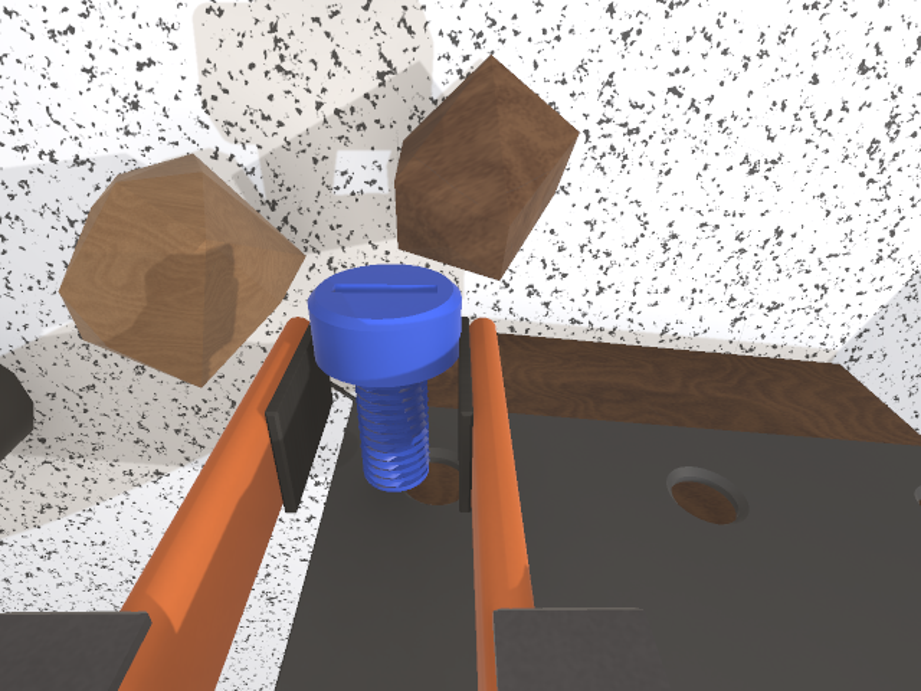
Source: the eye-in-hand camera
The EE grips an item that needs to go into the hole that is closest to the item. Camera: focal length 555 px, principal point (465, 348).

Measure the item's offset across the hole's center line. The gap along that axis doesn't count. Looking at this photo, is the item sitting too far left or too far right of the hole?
It's sitting too far left.
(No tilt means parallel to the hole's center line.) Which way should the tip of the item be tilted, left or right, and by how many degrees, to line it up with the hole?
Left, 6 degrees
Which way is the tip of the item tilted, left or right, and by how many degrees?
Right, 6 degrees
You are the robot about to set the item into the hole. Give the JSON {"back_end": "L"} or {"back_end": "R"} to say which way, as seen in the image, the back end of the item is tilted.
{"back_end": "L"}
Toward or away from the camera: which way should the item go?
Away from the camera
